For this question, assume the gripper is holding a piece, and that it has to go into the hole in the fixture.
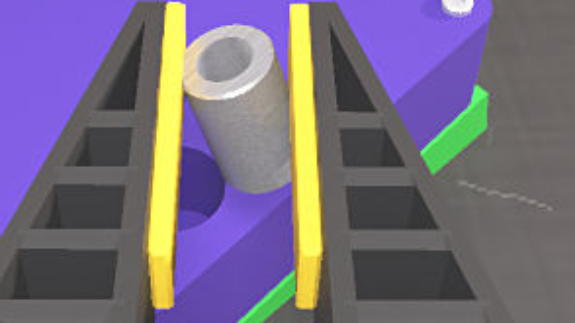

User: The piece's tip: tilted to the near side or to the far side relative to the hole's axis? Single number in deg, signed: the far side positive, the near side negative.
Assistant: -6

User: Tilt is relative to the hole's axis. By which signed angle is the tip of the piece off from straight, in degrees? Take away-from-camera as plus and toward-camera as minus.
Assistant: -6°

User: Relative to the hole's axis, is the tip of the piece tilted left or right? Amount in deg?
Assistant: 15° right

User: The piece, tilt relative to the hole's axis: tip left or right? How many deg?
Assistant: 15° right

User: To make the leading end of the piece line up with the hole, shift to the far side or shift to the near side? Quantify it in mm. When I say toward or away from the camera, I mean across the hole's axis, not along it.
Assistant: 5.0 mm to the far side

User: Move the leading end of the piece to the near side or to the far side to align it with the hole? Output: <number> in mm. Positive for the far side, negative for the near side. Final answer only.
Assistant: 5.0

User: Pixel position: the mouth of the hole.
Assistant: [176, 187]

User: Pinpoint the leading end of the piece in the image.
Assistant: [263, 155]

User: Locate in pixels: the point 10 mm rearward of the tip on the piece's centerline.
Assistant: [243, 105]

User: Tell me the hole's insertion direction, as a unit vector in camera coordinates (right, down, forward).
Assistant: [-0.01, 0.69, 0.72]

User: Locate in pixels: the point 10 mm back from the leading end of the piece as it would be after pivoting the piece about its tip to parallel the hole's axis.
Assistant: [264, 109]

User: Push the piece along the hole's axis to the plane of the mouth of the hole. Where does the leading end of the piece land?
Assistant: [263, 213]
